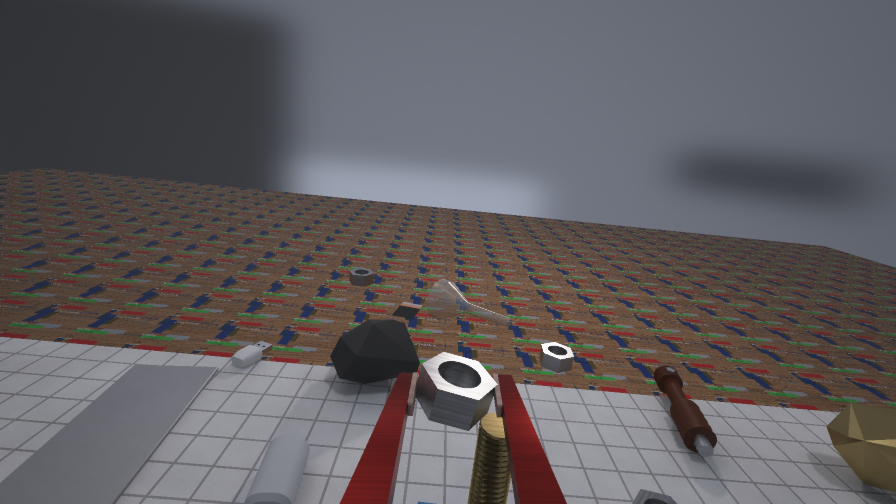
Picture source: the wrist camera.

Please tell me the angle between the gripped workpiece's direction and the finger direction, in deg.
90.4
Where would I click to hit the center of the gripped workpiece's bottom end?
(450, 403)
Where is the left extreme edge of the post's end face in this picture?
(481, 421)
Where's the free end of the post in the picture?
(499, 424)
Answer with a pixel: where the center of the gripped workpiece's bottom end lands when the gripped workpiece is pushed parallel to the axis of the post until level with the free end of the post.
(448, 419)
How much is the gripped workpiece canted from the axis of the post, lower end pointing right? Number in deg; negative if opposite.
-9.2
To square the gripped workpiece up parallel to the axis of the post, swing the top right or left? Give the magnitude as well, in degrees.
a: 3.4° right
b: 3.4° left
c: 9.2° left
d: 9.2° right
c
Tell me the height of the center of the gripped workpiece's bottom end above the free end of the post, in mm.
7.0
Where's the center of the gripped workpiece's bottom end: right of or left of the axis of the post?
left
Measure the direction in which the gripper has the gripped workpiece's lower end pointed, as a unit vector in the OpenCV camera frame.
[-0.26, 0.93, 0.27]
